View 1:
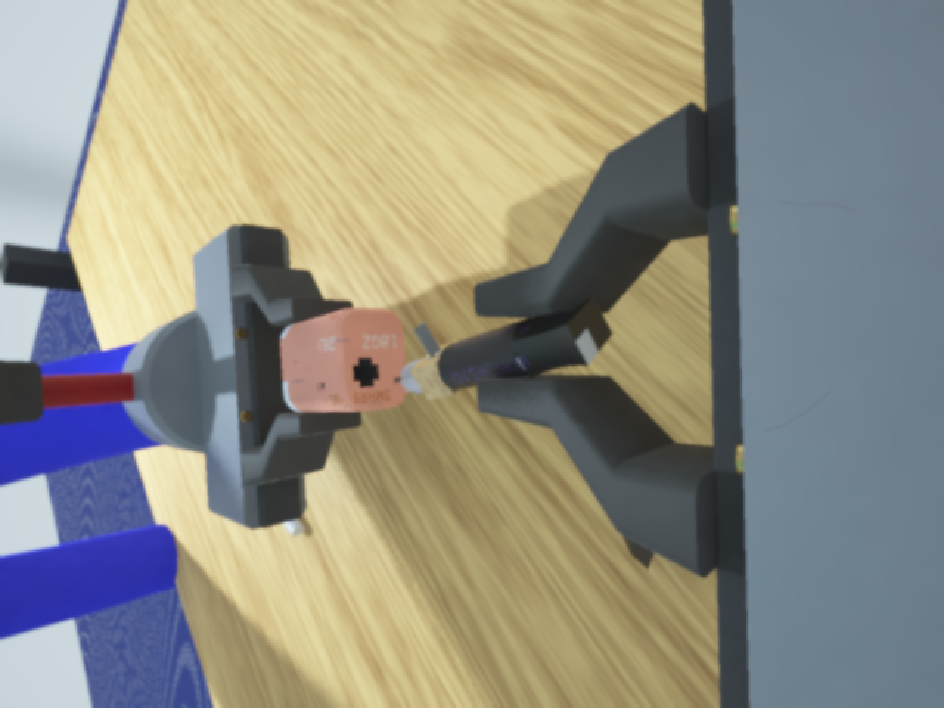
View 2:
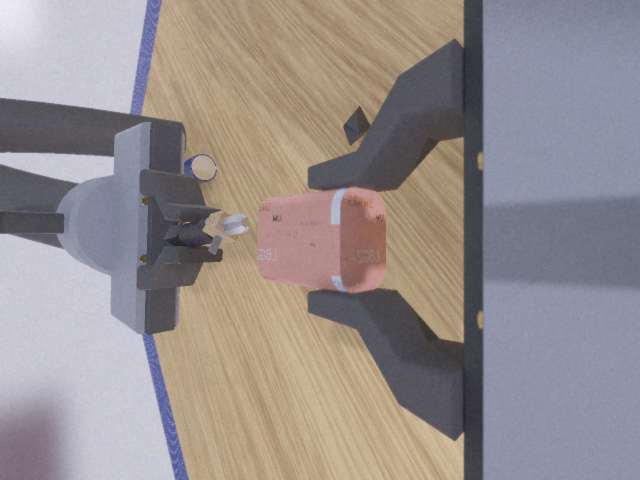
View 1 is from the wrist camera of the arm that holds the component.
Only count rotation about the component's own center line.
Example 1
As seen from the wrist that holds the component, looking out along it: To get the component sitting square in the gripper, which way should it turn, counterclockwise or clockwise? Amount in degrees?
Clockwise, 30 degrees
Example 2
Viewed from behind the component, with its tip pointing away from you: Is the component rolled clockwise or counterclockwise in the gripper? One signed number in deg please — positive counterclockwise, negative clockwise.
30
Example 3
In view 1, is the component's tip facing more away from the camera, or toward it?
Away
